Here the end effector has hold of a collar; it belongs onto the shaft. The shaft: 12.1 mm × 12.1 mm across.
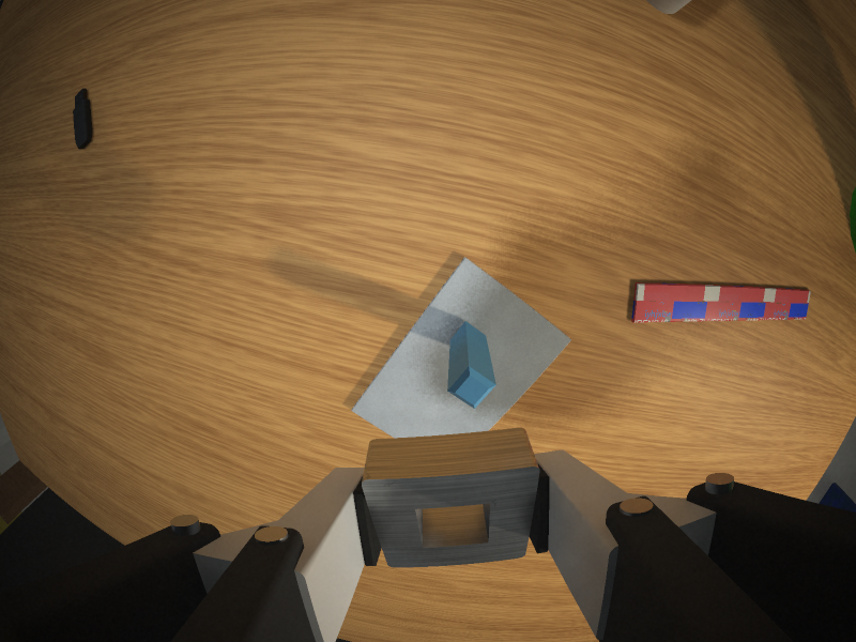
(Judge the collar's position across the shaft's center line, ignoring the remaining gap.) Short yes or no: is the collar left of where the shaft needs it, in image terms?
Yes
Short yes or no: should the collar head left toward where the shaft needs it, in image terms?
No
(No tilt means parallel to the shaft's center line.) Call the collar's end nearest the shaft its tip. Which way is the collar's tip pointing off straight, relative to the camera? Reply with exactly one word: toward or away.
toward
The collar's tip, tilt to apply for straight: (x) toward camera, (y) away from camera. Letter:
y
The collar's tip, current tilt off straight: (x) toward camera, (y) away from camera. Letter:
x
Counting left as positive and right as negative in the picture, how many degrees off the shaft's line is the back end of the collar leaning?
-4.3°
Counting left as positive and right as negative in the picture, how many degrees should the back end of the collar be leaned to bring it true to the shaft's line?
4.3°
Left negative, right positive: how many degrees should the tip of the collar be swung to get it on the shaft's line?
4.3°
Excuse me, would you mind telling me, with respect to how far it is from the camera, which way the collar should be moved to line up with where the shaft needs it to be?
Farther from the camera
